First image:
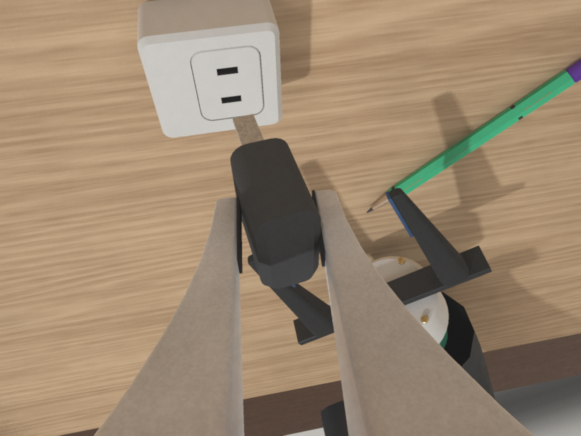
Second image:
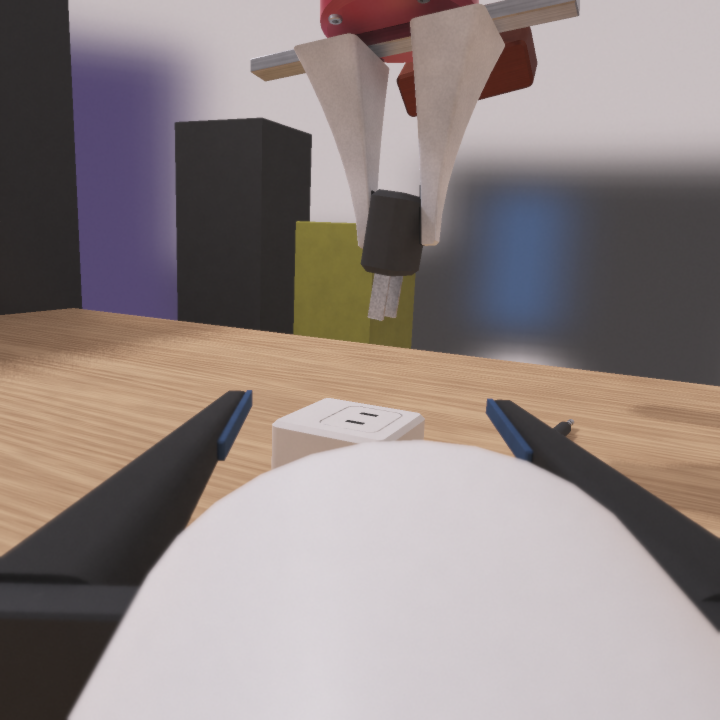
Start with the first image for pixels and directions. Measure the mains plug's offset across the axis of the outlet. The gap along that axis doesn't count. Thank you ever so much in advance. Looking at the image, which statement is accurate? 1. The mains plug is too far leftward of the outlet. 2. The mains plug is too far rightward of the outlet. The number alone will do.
2
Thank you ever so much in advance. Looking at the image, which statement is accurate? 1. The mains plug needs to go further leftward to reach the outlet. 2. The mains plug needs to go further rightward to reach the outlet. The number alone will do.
1
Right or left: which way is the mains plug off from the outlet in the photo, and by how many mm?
Right, 2 mm
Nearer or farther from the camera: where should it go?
farther
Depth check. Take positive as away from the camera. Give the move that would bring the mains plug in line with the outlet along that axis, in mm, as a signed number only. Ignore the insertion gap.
+11
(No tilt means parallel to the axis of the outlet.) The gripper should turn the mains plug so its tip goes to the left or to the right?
So the tip goes to the right.
